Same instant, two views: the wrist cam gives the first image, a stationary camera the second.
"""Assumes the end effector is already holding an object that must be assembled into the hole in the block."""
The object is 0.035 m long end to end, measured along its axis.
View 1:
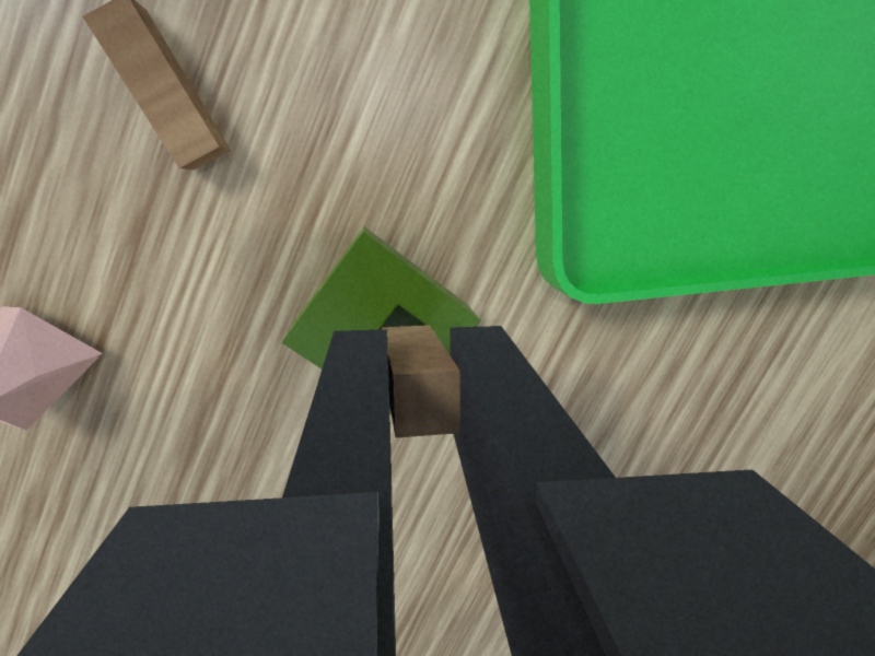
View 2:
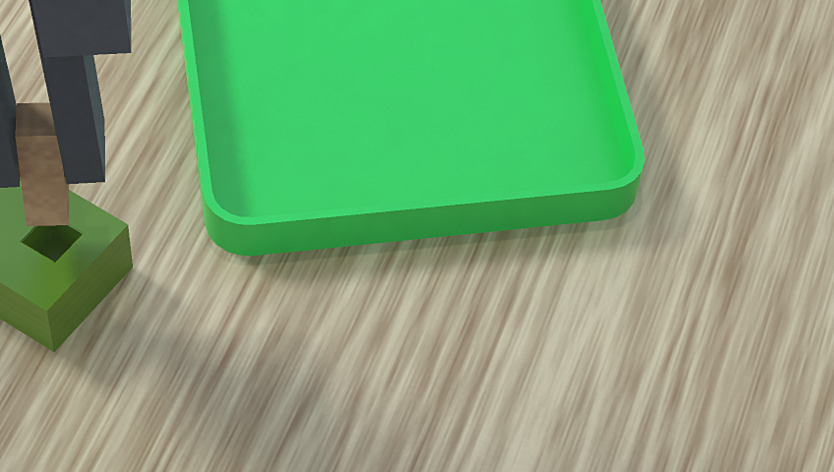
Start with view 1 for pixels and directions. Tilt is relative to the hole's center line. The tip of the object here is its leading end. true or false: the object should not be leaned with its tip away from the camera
true
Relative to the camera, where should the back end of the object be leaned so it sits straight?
Away from the camera
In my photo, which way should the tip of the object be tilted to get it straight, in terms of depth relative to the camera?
Toward the camera
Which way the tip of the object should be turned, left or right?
It should be turned to the right.
